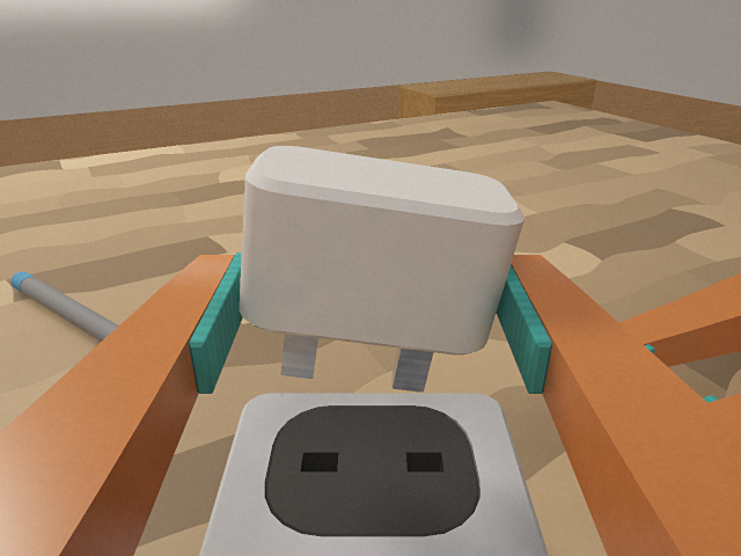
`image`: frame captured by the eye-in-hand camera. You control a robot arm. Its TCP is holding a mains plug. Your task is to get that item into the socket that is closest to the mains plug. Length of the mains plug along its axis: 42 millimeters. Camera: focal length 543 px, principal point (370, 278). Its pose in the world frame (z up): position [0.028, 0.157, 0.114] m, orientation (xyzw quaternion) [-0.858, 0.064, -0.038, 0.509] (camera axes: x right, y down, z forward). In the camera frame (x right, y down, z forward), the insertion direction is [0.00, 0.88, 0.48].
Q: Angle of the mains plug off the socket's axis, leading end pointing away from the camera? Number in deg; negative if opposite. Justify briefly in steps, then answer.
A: Leading end at (352, 379)
30 mm back along its center line: (376, 243)
If it were straight, that would be at (350, 242)
The difference has a component of 0.9 px away from the camera
At about 2.44 px/mm, that's 0.9 / 2.44 = 0.4 mm
Its top leans asin(0.4 / 30) = 1° that way, so its leading end points toward the camera
Final answer: -1
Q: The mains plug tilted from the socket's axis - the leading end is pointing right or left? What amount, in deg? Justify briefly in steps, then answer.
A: Leading end at (352, 379)
30 mm back along its center line: (376, 243)
If it were straight, that would be at (350, 242)
The difference has a component of 26.2 px right
At about 5.75 px/mm, that's 26.2 / 5.75 = 4.6 mm
Its top leans asin(4.6 / 30) = 9° that way, so its leading end points left
Final answer: left, 9°
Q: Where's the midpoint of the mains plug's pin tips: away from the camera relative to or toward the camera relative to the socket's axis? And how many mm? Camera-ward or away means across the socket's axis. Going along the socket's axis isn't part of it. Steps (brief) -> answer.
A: Leading end at (352, 379), socket at (372, 462)
Gap along the axis ≈ 18.7 mm
Pushed straight in, it lands at (354, 447)
Its miss has a component of 15.1 px away from the camera
Scale that way ≈ 3.59 px/mm
Offset = 15.1 / 3.59 = 4.2 mm
Final answer: away, 4.2 mm
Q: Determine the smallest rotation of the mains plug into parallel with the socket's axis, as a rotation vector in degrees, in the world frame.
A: [0, -9, 0]
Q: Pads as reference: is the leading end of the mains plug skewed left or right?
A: left
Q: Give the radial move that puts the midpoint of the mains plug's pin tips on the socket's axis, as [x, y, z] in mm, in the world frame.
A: [3.3, -4.7, 0.0]
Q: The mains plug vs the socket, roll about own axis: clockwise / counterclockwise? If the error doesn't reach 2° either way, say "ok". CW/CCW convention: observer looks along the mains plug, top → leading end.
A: ok
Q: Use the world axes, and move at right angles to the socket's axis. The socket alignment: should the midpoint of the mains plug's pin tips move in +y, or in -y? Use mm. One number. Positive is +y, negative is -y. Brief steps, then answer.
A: Move right ≈ 3.8 mm, along [0.99, -0.13, 0.00]
Move away from the camera ≈ -4.2 mm, along [0.13, 0.99, 0.00]
y: 3.8 × -0.13 + -4.2 × 0.99 = -4.7 mm
Final answer: -4.7
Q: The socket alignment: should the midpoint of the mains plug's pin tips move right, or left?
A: right
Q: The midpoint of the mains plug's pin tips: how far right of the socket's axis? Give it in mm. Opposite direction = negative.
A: -3.8
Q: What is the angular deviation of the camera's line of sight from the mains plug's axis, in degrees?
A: 52°
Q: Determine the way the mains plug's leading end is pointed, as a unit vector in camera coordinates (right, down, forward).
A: [-0.15, 0.87, 0.46]
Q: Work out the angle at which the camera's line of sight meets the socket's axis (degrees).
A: 43°
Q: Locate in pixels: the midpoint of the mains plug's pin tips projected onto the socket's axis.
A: (372, 393)
